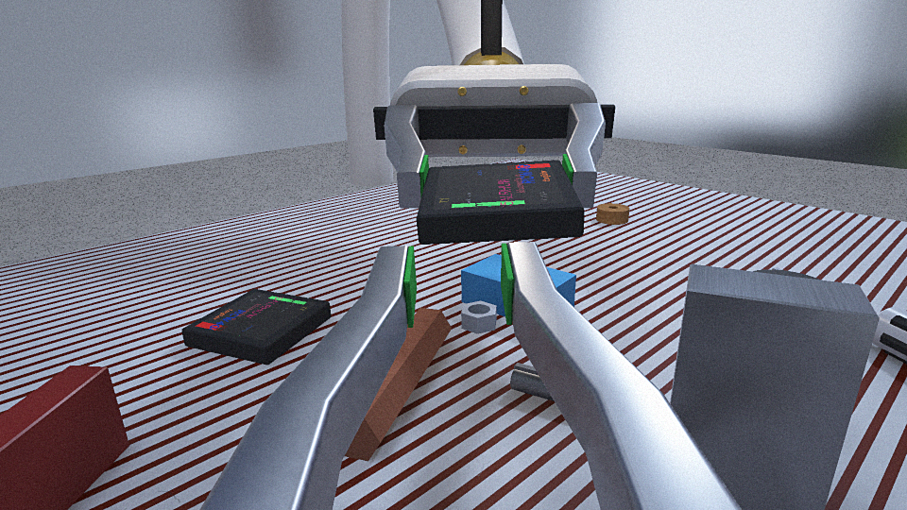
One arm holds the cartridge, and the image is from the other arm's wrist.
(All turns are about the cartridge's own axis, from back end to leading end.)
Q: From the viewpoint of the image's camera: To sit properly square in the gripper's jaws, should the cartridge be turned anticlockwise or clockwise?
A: Clockwise
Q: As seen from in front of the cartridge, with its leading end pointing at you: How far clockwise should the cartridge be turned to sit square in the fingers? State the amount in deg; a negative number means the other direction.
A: 3
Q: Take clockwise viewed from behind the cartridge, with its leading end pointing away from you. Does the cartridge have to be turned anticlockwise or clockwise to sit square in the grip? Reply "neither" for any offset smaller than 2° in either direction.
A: Anticlockwise
